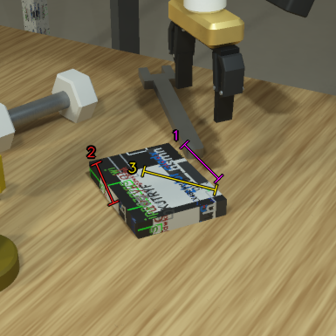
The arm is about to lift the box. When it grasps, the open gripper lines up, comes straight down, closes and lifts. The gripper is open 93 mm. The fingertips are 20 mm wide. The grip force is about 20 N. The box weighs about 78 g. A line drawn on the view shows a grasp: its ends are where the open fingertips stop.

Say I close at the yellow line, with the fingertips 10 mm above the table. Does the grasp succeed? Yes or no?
No
